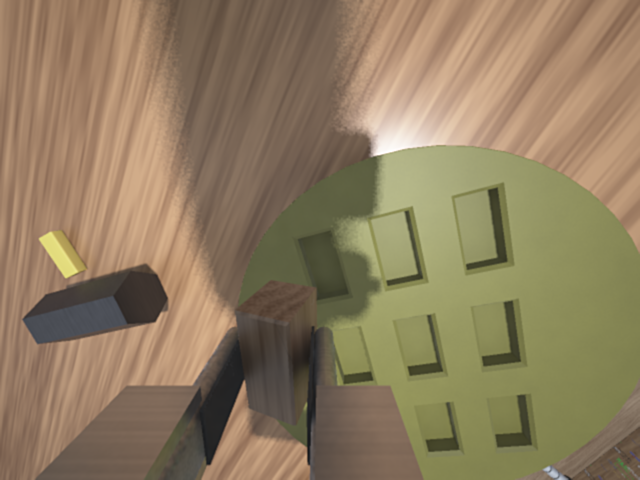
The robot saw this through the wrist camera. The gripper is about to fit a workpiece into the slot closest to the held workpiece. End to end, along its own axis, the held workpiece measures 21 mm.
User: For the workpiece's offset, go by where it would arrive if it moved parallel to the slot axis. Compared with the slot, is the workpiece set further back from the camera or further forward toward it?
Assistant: Further back
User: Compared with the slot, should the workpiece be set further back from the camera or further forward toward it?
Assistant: Further forward
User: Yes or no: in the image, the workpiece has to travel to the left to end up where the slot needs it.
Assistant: No
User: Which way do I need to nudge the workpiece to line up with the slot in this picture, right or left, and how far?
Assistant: Right, 2.2 mm
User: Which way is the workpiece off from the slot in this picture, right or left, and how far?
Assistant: Left, 2.2 mm
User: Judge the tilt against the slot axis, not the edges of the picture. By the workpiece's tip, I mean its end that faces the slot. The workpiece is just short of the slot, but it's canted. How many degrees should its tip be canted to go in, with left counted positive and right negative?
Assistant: +11°
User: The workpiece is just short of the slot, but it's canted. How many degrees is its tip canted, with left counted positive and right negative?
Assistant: -11°
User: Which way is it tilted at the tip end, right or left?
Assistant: right
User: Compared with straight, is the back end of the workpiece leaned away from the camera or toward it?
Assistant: Away from the camera
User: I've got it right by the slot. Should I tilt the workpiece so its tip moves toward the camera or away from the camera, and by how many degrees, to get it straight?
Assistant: Tip away from the camera, 7°
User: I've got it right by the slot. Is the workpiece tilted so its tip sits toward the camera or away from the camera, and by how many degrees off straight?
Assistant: Tip toward the camera, 7°
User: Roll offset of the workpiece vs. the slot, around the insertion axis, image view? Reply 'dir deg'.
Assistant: cw 16
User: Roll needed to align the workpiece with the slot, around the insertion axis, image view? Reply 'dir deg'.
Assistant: ccw 16
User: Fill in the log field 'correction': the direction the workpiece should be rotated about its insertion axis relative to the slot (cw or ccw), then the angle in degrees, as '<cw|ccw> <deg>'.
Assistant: ccw 16
